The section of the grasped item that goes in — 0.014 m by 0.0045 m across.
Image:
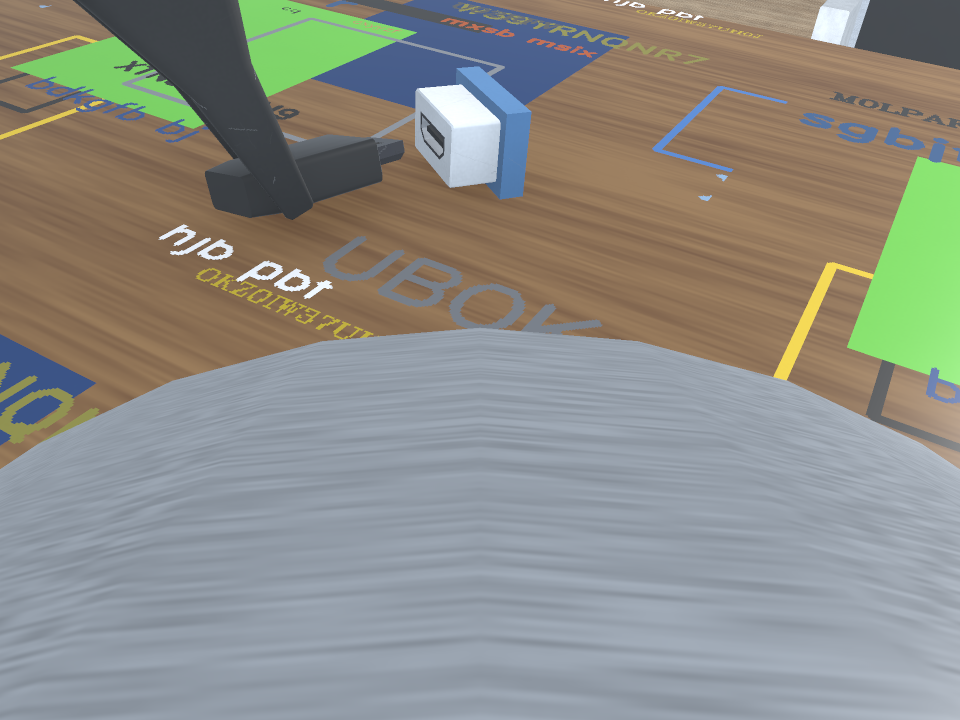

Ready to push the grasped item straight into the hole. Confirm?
No. Tilt the grasped item's back end 8° toward the top of the picture and 18° away from the viewer, pivoting on its tip. Turn it 17° clockwise, as seen from its back end. Shift the grasped item 1.3 mm toward the top of the picture and 2.4 mm away from the viewer. Then push it straight in.
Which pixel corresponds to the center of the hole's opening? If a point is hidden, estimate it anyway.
(432, 137)
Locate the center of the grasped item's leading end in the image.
(387, 147)
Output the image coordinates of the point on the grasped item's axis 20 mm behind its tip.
(314, 168)
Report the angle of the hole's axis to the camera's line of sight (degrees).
71°
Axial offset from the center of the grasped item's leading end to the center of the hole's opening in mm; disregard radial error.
12.2 mm
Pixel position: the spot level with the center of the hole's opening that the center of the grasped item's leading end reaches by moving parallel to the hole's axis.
(436, 142)
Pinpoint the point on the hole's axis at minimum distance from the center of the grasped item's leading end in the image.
(383, 142)
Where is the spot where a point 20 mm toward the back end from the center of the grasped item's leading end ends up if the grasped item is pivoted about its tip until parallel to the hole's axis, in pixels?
(302, 157)
